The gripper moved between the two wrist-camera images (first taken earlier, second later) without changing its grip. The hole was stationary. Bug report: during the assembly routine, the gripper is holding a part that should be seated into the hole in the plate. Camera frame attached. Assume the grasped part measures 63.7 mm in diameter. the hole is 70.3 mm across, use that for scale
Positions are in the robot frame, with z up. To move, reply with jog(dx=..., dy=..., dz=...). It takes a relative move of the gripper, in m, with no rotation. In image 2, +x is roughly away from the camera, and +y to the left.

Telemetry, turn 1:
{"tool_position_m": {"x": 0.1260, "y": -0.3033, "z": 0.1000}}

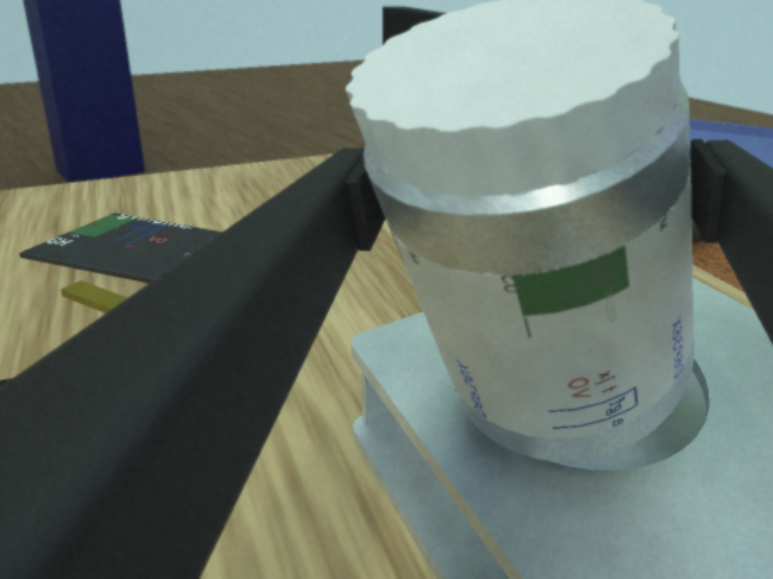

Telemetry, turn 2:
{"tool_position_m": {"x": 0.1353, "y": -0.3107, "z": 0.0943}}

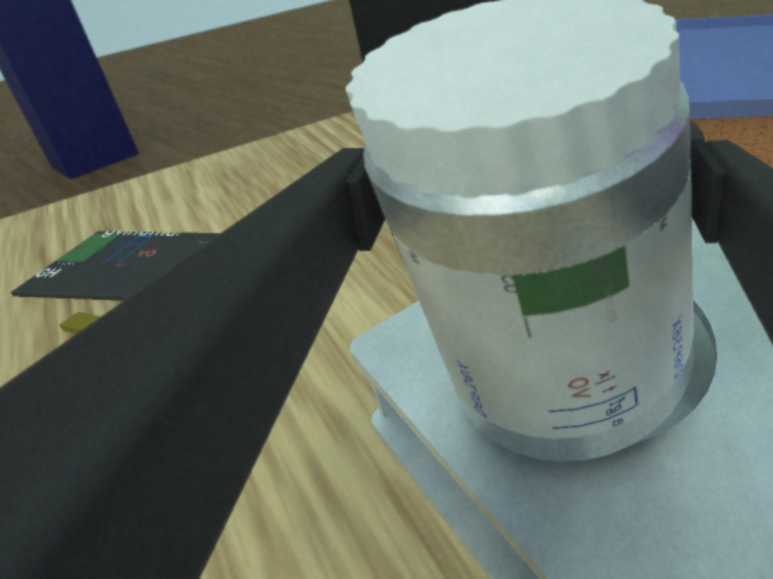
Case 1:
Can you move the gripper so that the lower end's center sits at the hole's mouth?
jog(dx=0.0080, dy=-0.0052, dz=-0.0043)

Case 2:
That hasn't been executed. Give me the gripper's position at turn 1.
{"x": 0.1260, "y": -0.3033, "z": 0.1000}
